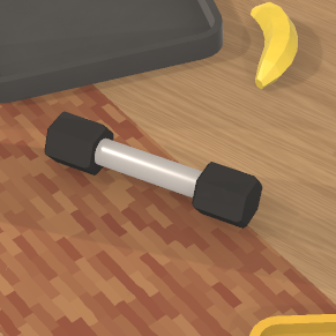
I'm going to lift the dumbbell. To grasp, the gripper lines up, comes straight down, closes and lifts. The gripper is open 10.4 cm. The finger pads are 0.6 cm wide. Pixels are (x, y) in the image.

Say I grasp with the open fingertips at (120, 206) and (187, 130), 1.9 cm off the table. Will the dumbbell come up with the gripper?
Yes.
